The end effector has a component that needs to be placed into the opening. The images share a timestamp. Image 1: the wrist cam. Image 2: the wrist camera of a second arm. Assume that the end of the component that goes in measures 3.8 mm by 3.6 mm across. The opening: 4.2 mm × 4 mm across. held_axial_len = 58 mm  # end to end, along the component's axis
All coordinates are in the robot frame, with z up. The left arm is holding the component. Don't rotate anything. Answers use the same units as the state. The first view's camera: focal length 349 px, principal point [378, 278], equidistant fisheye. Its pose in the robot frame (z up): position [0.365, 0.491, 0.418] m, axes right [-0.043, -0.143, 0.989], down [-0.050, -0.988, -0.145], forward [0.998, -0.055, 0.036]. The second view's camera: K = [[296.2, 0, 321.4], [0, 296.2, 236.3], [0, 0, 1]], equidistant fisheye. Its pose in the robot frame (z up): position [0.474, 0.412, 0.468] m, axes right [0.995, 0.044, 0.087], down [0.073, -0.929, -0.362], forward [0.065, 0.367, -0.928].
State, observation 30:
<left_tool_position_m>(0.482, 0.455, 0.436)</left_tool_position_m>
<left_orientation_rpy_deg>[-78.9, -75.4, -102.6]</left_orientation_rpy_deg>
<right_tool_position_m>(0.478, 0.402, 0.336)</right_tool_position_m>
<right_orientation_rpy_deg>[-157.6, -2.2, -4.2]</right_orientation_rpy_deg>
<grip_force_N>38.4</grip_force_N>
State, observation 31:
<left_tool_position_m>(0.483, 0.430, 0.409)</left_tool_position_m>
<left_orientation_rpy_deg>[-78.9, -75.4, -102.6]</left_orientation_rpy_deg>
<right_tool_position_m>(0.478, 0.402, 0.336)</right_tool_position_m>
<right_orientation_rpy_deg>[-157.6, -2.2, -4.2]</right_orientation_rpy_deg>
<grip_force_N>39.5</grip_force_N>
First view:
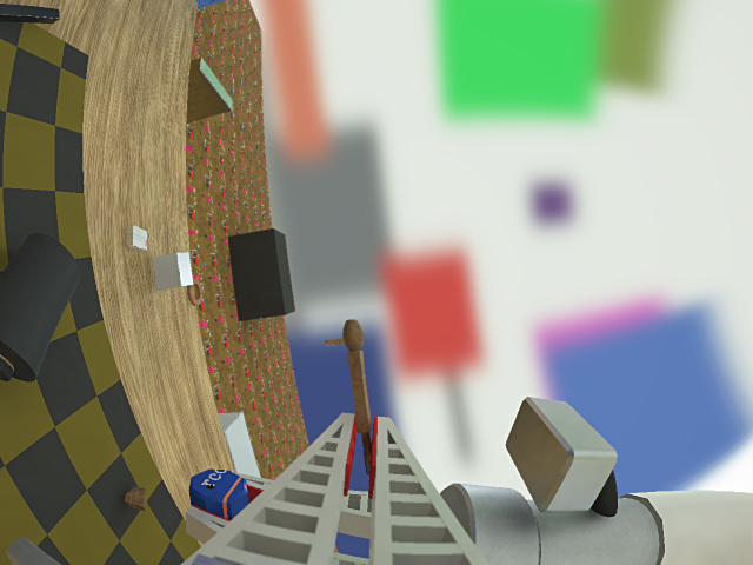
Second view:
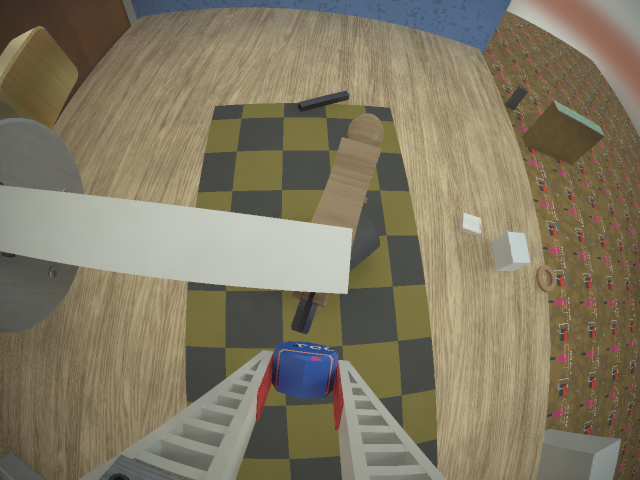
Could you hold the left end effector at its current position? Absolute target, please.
(0.483, 0.430, 0.409)
